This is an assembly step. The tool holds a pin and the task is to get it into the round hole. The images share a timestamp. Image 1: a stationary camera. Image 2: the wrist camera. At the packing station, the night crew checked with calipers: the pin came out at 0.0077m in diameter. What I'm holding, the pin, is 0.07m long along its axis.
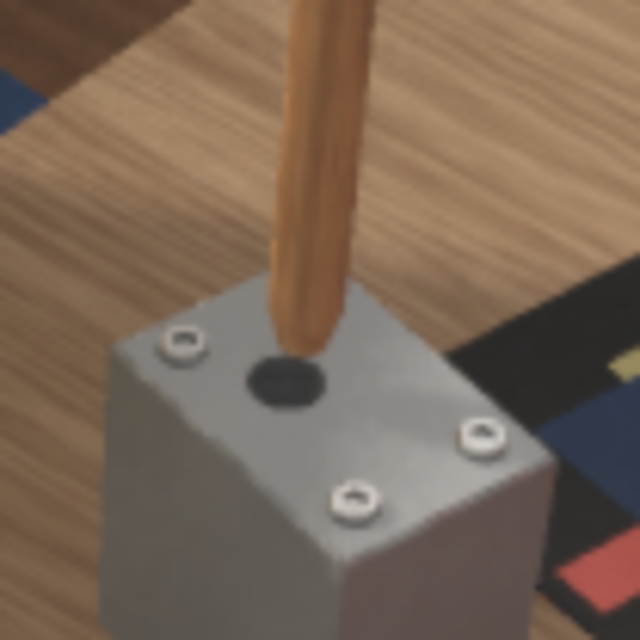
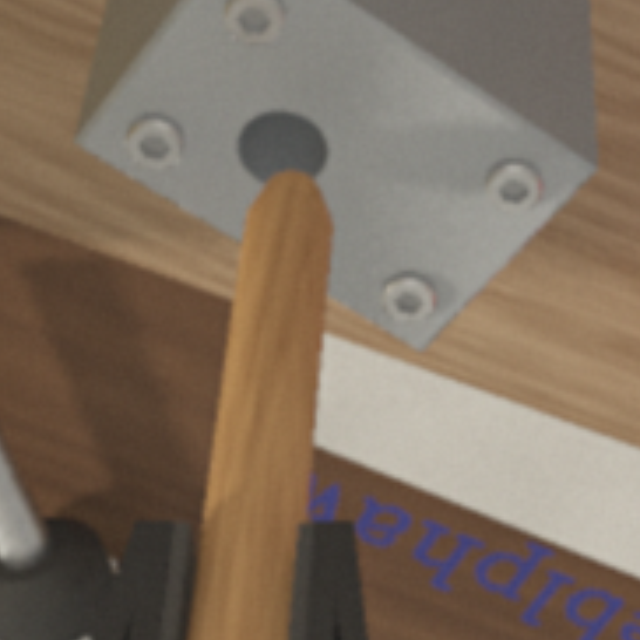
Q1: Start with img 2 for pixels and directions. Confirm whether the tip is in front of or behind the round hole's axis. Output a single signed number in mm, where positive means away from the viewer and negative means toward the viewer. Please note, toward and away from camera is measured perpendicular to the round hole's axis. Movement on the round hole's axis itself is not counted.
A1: 0
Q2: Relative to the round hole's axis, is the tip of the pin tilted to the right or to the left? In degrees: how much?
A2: 0 degrees
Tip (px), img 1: (302, 340)
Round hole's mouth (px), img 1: (286, 382)
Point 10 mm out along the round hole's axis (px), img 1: (293, 306)
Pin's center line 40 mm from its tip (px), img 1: (333, 9)
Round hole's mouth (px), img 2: (282, 150)
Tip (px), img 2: (292, 195)
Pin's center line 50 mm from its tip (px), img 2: (247, 593)
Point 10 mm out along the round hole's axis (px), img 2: (274, 215)
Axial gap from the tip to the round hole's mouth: 6 mm
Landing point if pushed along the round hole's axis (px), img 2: (297, 154)
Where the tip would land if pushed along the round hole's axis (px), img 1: (298, 387)
